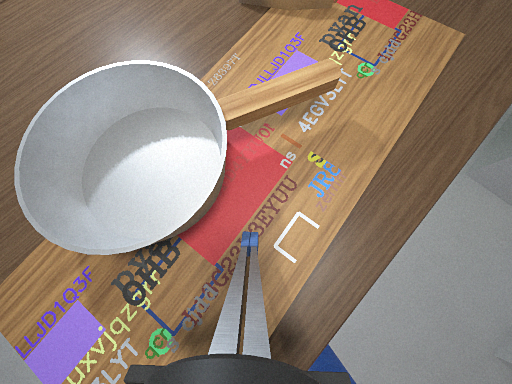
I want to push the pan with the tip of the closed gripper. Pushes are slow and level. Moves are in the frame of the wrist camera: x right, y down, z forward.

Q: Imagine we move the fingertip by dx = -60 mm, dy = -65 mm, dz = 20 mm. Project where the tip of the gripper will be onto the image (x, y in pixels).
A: (186, 162)

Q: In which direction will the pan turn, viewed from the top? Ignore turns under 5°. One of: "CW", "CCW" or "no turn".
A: CCW

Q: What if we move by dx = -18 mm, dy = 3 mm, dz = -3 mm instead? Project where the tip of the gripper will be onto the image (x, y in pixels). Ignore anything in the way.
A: (228, 241)

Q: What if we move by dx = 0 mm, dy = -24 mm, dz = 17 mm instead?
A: (251, 206)

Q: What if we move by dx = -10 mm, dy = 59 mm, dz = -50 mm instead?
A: (231, 353)

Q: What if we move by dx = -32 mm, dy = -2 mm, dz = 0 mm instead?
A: (211, 234)

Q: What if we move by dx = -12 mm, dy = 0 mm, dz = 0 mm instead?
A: (236, 237)
